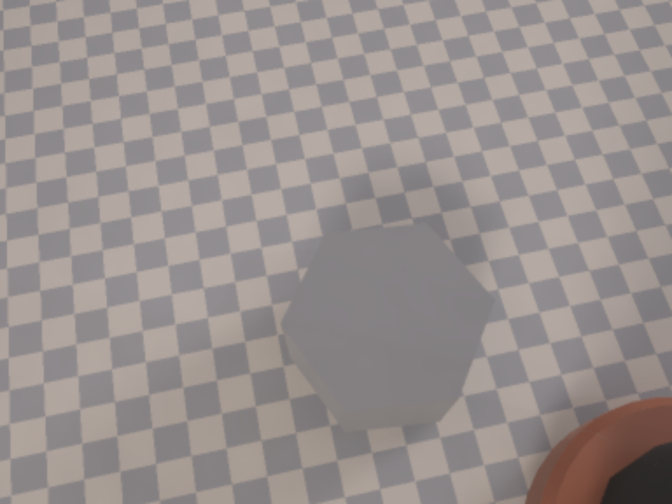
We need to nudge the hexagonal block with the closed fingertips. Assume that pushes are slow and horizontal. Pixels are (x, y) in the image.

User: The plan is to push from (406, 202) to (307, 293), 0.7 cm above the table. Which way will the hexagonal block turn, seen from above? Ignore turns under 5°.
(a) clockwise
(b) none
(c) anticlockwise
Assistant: c
